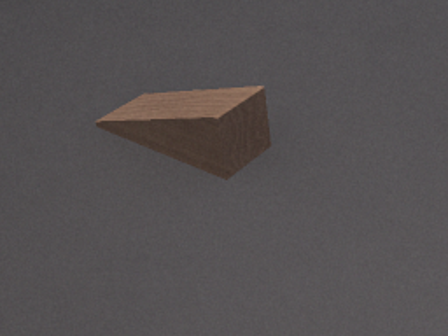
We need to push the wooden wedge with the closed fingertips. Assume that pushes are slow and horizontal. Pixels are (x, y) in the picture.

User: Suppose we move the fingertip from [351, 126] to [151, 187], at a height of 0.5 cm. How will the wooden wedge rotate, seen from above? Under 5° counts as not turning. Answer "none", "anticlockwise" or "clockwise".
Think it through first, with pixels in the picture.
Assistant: In the picture, it goes mostly left.
The center of mass is at [196, 123]. Projected to the push's height, it's at [198, 132].
The push's line passes below the center of mass.
Pushing left, below the center of mass, turns it clockwise.
Answer: clockwise
